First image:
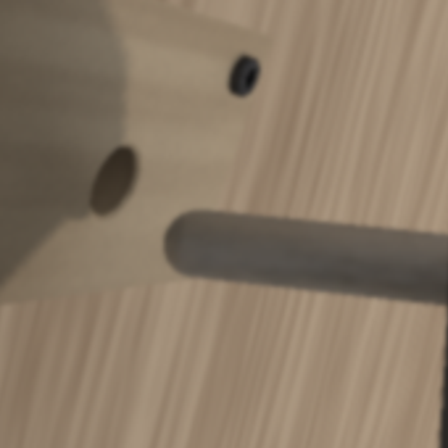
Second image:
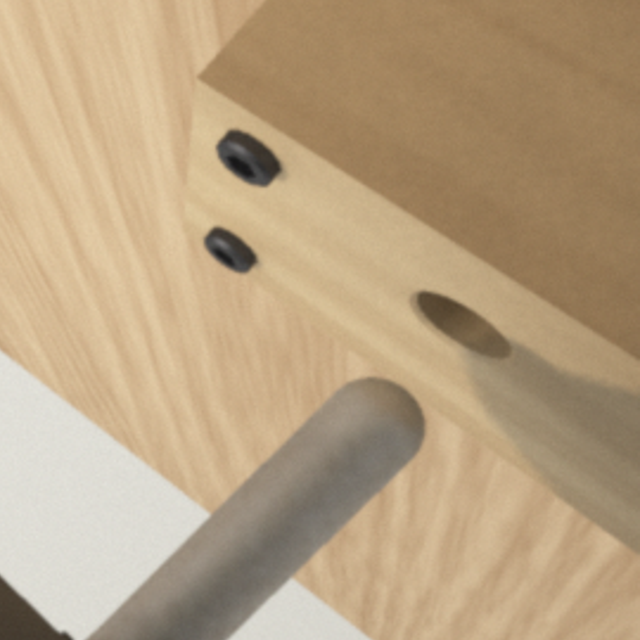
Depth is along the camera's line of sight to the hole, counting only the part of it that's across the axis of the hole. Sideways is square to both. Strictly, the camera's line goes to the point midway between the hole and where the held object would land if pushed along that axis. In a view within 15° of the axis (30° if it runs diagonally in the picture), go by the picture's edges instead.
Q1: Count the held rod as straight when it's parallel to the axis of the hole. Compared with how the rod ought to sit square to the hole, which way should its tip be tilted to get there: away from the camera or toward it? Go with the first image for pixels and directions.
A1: Away from the camera

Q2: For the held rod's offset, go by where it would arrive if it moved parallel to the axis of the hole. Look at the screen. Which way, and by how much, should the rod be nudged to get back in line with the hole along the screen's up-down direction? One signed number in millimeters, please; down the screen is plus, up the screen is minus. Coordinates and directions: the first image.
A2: -3.4 mm

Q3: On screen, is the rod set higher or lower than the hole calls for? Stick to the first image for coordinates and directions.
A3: lower

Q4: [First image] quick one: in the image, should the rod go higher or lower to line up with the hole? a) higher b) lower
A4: a

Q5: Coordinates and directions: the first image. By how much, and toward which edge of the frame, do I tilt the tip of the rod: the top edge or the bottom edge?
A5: 14° toward the top edge

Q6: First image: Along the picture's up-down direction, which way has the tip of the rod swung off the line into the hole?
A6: Downward
